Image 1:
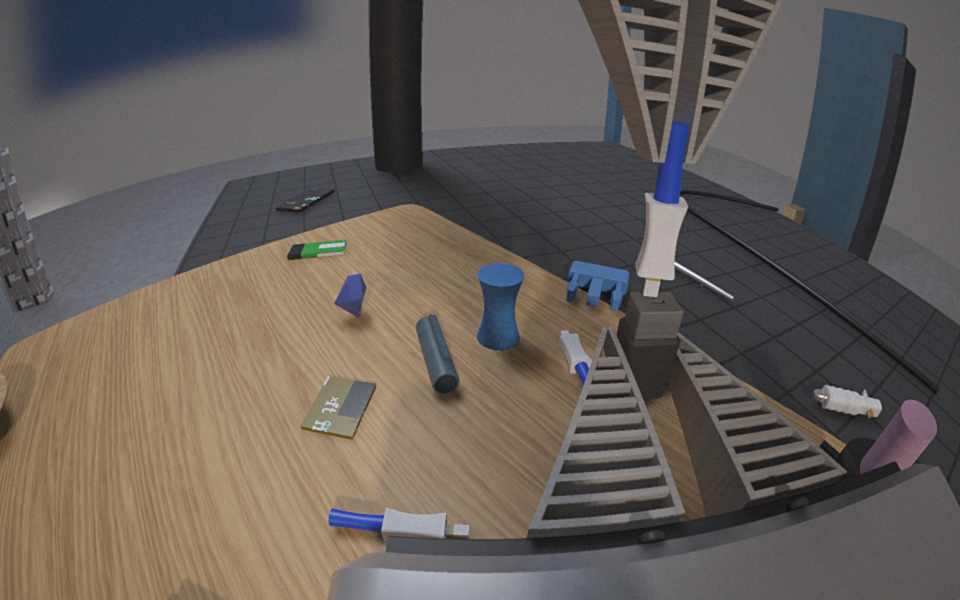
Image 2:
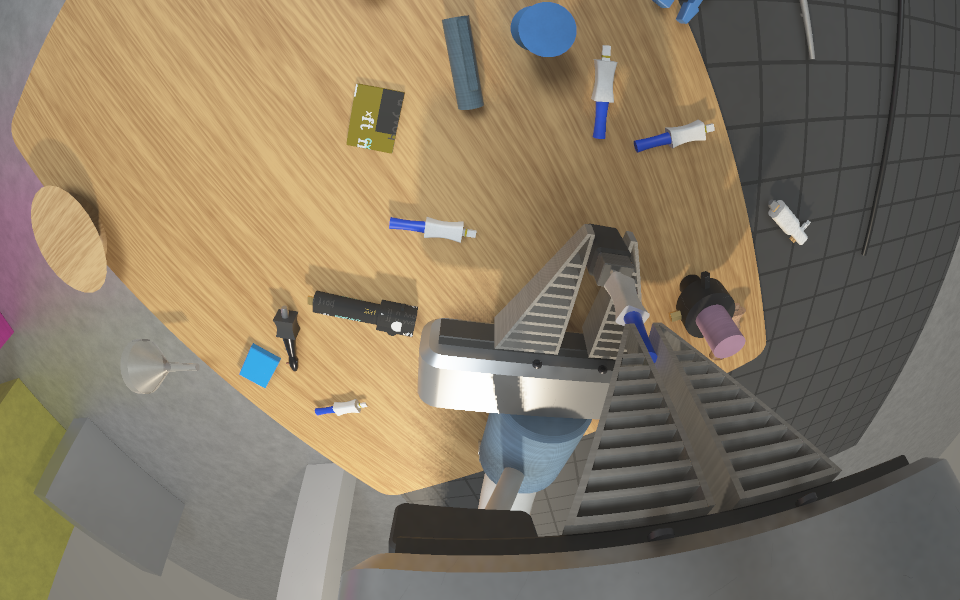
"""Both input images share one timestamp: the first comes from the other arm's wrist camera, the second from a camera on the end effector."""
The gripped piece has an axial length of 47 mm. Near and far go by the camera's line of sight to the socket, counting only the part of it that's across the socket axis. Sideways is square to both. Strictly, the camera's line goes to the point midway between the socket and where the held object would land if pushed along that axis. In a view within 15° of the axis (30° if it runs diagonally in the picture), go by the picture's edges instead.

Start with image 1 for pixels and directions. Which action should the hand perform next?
Turn the gripped piece 14 degrees counterclockwise, as seen from its rear end. Move the gripped piece 2 mm right and 2 mm closer to the camera. Then slide it straight in.
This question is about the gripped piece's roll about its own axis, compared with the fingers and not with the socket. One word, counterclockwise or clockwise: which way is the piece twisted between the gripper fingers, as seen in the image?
clockwise
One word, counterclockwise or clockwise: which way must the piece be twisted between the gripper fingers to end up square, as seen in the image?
counterclockwise
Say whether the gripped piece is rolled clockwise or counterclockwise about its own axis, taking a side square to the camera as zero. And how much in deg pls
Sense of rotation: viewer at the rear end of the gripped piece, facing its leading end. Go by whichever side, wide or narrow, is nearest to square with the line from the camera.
Unclear from this view: somewhere between 11 degrees clockwise and 22 degrees counterclockwise. I'd look again from closer, or from another side.
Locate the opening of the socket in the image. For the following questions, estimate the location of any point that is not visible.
[656, 301]
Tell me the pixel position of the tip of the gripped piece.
[649, 294]
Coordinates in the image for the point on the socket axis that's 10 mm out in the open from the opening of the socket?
[664, 268]
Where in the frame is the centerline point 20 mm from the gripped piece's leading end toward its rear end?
[662, 227]
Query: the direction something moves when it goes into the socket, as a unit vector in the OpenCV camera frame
[0.01, 0.85, 0.53]
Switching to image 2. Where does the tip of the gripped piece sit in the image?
[615, 272]
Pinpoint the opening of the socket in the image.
[616, 277]
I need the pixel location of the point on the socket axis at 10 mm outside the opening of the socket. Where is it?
[622, 292]
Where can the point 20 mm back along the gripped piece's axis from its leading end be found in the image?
[627, 304]
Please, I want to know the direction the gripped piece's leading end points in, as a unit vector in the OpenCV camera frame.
[0.03, -0.60, 0.80]
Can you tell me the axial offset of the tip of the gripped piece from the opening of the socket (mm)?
1
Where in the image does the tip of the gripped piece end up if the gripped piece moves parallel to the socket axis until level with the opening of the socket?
[614, 271]
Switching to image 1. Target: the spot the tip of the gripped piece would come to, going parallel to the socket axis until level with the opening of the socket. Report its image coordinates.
[649, 296]
